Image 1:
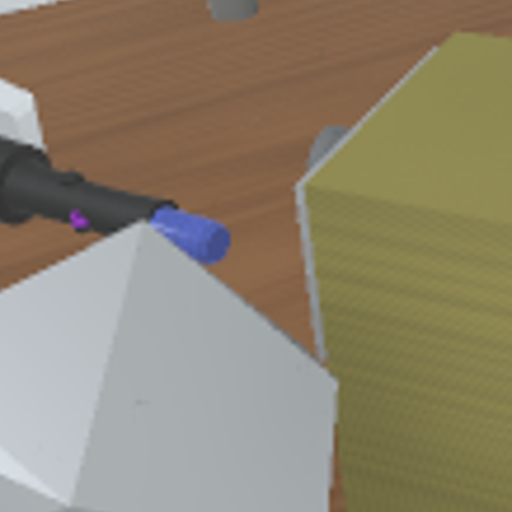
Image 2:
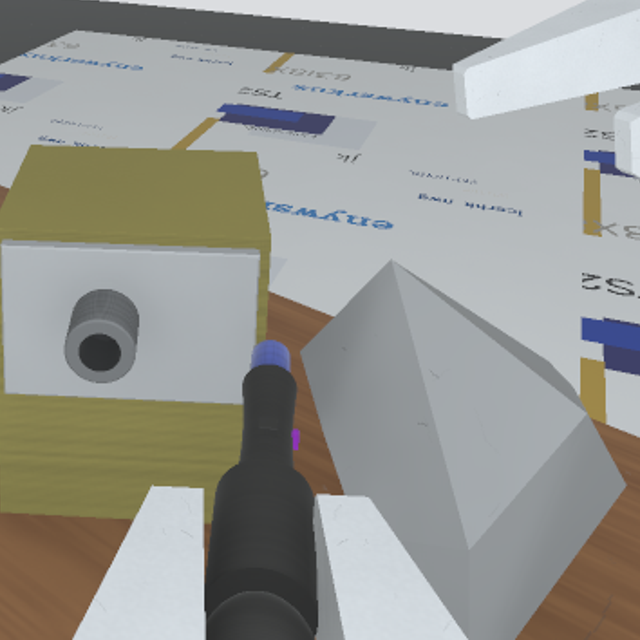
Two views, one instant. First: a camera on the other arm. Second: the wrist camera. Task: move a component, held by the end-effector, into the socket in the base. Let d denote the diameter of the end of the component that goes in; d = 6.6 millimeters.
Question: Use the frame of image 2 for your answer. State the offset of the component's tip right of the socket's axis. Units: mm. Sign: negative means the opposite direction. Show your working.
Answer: Leading end at (271, 354), socket at (99, 352)
Gap along the axis ≈ 1.7 mm
Pushed straight in, it lands at (270, 349)
Its miss has a component of 170.6 px right
Scale that way ≈ 5.73 px/mm
Offset = 170.6 / 5.73 = 29.8 mm
Answer: 29.8
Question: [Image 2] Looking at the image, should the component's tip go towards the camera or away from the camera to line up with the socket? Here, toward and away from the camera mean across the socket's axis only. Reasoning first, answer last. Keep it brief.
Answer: Image 2: leading end at (271, 354), socket at (99, 352)
Image 1: leading end at (218, 245), socket at (325, 162)
Let g be the gap along the axis, d the offset away from image 2's camera, and s the offset to the right in image 2
s ≈ 29.8 mm
In image 2 it looks -4.6 mm out along the axis: 0.51 g + 0.85 d - 0.13 s = -4.6
In image 1 it looks 13.4 mm out along the axis: 0.89 g - 0.26 d + 0.39 s = 13.4
Solving: g = 1.5 mm, d = -1.7 mm
Answer: Away
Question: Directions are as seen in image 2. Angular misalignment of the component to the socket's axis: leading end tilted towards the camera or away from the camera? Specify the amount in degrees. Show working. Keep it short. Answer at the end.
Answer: If it were straight, the component would be seen about 31° from end-on
It's seen about 29° from end-on
Its tail end leans 31 - 29 = 2° towards the camera, so its leading end points away from the camera
Answer: Away, 2 deg
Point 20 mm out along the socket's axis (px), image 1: (223, 144)
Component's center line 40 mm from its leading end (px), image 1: (23, 185)
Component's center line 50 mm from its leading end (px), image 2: (262, 552)
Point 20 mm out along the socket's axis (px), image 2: (88, 418)
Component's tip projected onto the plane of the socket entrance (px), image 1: (228, 247)
